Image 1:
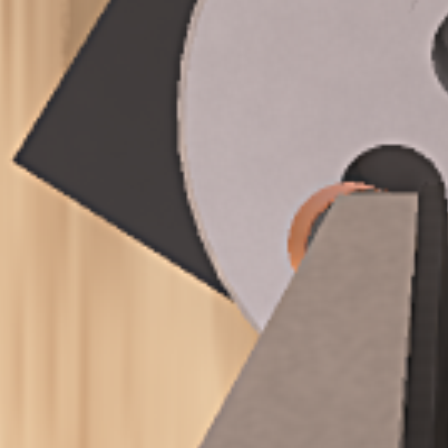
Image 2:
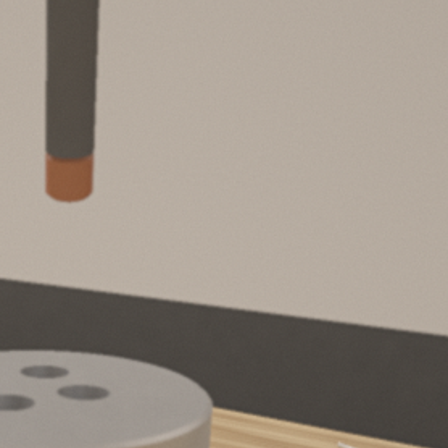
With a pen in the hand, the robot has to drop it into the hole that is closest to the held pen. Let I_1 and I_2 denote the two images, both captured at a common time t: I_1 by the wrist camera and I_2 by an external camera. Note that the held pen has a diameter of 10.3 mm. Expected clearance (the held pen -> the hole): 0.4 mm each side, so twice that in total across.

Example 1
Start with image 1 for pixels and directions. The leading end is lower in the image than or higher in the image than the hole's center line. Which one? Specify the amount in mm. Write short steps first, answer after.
Leading end at (346, 243), hole at (392, 198)
Gap along the axis ≈ 39.2 mm
Pushed straight in, it lands at (376, 158)
Its miss has a component of 40.7 px up in the image
Scale that way ≈ 9.77 px/mm
Offset = 40.7 / 9.77 = 4.2 mm
Answer: 4.2 mm higher
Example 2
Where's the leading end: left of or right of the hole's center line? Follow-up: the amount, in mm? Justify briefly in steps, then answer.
Leading end at (346, 243), hole at (392, 198)
Gap along the axis ≈ 39.2 mm
Pushed straight in, it lands at (376, 158)
Its miss has a component of 14.9 px left
Scale that way ≈ 9.85 px/mm
Offset = 14.9 / 9.85 = 1.5 mm
Answer: 1.5 mm left
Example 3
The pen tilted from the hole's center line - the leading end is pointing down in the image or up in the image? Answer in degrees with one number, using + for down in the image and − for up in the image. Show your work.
Leading end at (346, 243)
10 mm back along its center line: (370, 254)
If it were straight, that would be at (337, 271)
The difference has a component of 15.2 px up in the image
At about 12.37 px/mm, that's 15.2 / 12.37 = 1.2 mm
Its back end leans asin(1.2 / 10) = 7° that way, so its leading end points down in the image
Answer: +7
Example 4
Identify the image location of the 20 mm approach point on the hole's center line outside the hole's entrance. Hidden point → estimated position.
(380, 241)
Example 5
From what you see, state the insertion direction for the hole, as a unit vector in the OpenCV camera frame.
[-0.03, -0.28, 0.96]
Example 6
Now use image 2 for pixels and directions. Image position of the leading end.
(68, 195)
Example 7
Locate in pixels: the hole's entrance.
(44, 371)
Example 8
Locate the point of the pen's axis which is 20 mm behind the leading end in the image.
(70, 101)
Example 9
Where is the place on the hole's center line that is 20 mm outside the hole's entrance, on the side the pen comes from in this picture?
(46, 283)
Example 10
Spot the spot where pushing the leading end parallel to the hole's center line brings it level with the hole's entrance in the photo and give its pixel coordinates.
(64, 372)
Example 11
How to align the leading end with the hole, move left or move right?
Left
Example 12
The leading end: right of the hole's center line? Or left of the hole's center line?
Right
